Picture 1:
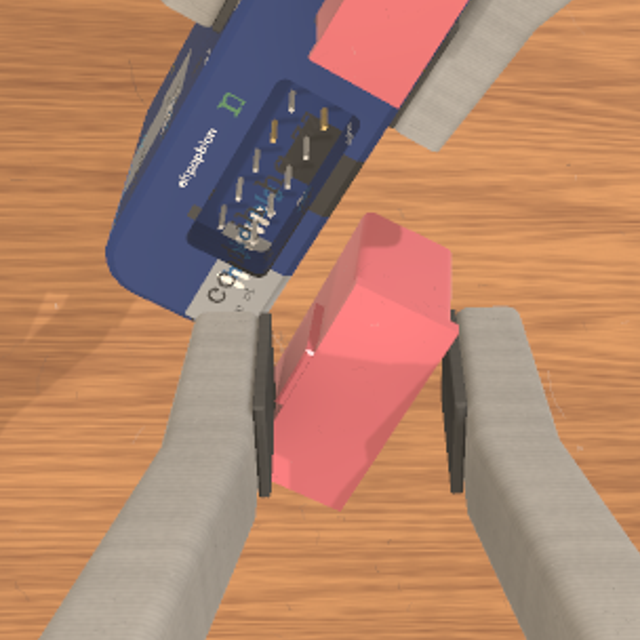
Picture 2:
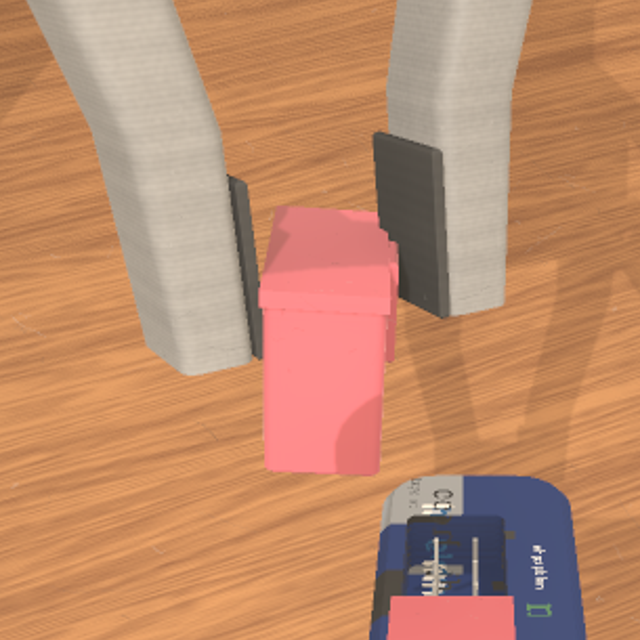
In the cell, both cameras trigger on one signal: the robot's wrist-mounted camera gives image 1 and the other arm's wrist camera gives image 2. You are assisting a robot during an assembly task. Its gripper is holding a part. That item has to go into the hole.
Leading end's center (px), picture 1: (360,314)
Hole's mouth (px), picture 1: (271,182)
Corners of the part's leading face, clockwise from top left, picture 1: (367,208), (455,251), (353,412), (270,374)
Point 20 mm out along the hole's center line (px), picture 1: (266,240)
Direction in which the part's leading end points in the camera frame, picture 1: [0.06, -0.50, 0.86]
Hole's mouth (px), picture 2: (454,575)
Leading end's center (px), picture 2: (325,420)
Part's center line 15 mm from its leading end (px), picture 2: (327,312)
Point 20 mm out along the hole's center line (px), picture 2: (453,452)
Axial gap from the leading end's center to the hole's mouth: 23.6 mm
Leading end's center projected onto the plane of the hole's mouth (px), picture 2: (336,565)
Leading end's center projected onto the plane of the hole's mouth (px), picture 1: (356,241)

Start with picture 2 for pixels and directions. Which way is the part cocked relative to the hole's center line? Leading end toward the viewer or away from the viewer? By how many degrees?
3° toward

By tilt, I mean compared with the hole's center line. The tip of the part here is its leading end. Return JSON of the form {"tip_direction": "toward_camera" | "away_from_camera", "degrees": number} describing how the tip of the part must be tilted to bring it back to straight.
{"tip_direction": "away_from_camera", "degrees": 3}

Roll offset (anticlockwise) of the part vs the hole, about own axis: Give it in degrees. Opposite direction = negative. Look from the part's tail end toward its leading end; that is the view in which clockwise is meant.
+4

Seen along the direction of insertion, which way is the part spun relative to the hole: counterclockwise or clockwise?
It's spun counterclockwise.

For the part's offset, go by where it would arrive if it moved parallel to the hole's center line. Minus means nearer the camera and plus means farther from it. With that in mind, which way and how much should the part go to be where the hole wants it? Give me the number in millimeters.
-3.6 mm

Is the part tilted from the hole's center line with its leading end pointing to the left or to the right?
Left

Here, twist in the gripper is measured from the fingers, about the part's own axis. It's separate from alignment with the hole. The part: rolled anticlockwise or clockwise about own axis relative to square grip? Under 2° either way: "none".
Clockwise

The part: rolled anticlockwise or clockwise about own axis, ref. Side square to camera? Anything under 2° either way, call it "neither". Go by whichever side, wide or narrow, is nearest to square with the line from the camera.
neither

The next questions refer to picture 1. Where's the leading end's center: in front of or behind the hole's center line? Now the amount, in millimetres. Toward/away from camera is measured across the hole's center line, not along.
10.6 mm behind

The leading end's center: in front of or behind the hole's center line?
Behind
